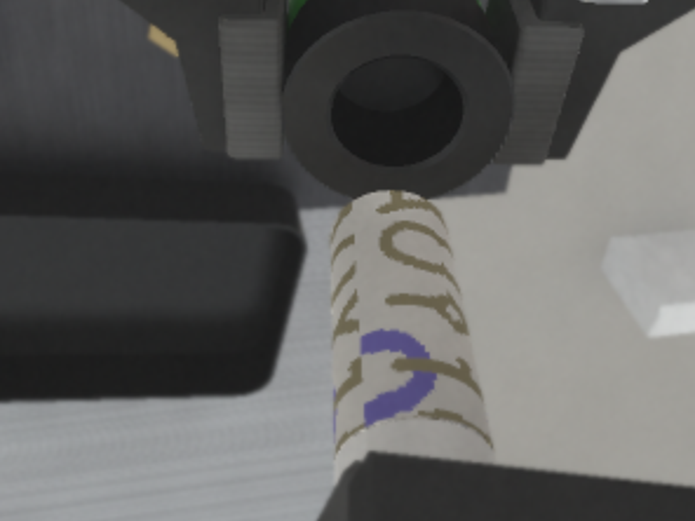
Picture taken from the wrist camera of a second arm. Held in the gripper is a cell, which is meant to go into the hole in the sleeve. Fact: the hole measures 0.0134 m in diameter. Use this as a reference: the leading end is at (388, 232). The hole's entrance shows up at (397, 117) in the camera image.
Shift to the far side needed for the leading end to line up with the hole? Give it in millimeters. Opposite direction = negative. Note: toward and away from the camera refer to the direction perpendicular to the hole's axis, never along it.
-4.3
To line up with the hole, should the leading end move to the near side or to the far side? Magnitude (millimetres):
near side, 4.3 mm
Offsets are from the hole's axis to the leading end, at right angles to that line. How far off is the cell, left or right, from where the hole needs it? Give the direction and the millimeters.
2.3 mm left
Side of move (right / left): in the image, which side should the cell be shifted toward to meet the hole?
Right
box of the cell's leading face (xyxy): [332, 189, 444, 272]
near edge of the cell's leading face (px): (381, 189)
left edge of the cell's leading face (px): (333, 238)
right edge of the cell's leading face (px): (444, 226)
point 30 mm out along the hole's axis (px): (437, 373)
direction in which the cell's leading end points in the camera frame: [0.02, -0.52, 0.85]
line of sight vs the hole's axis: 35 degrees
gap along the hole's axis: 11.7 mm
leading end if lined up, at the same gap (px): (409, 193)
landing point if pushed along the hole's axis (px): (379, 154)
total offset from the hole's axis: 4.9 mm
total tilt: 0 degrees
